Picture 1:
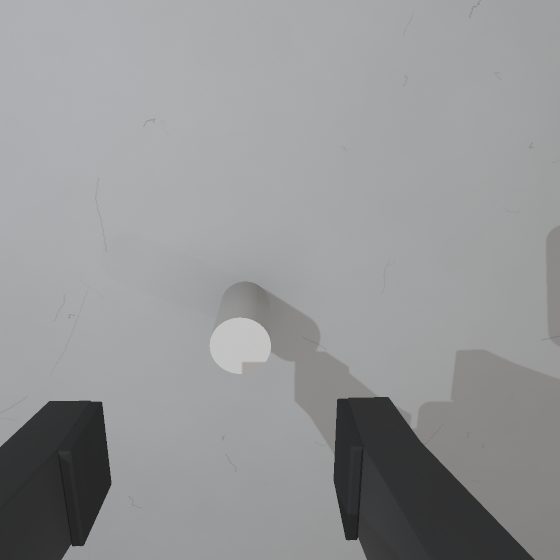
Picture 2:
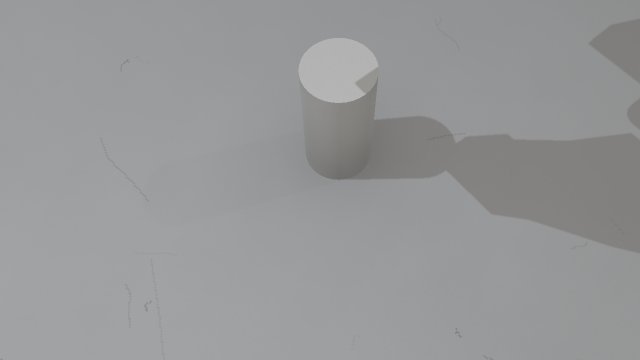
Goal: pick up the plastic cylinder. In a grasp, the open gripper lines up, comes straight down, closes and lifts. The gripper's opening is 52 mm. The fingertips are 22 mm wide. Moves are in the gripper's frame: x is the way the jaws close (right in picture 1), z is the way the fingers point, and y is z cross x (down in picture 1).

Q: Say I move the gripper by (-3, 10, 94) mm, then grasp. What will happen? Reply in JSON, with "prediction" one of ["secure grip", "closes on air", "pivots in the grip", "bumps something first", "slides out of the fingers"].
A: {"prediction": "secure grip"}

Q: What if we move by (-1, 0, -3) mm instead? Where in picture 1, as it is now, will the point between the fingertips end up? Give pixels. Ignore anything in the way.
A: (214, 449)

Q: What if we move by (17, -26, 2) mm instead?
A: (296, 333)
